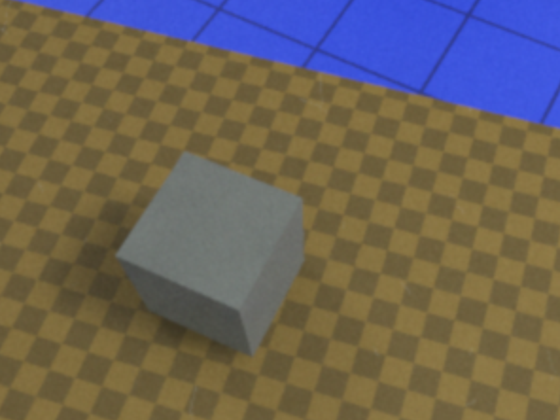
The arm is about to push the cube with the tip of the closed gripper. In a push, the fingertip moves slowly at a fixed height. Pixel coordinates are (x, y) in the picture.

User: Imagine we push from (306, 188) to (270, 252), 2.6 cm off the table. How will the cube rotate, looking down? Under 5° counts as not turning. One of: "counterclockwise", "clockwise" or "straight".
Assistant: clockwise
